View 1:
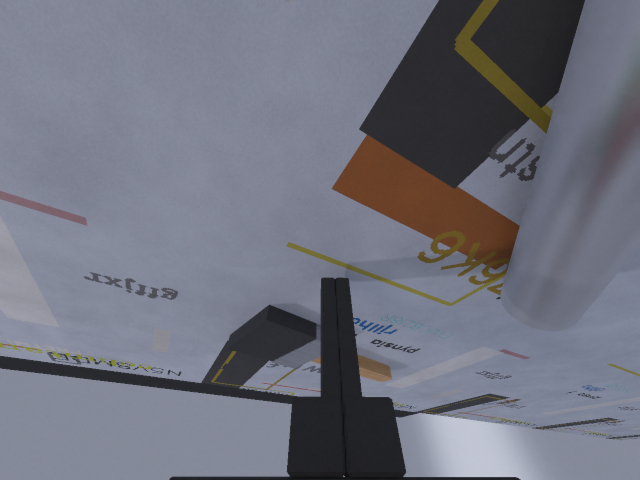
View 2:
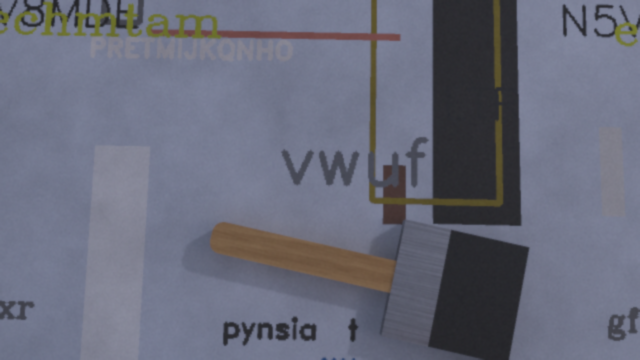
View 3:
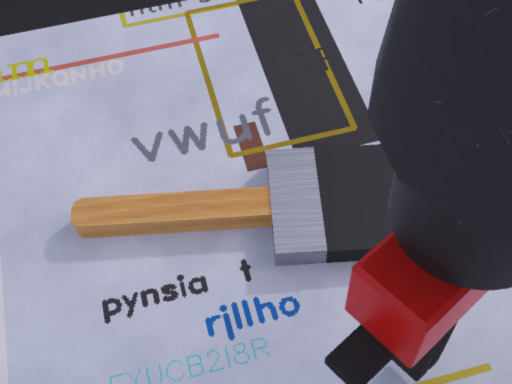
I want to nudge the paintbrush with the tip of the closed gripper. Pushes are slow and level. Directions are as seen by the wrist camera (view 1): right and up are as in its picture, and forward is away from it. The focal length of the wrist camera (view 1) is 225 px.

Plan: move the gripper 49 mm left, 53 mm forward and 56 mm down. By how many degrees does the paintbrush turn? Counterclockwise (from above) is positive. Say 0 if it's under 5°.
22

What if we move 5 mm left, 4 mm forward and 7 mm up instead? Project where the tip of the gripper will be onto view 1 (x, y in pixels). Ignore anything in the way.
[326, 273]

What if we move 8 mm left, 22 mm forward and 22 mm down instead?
[320, 310]

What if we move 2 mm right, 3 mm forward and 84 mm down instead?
[337, 422]

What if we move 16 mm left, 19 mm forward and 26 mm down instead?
[308, 318]
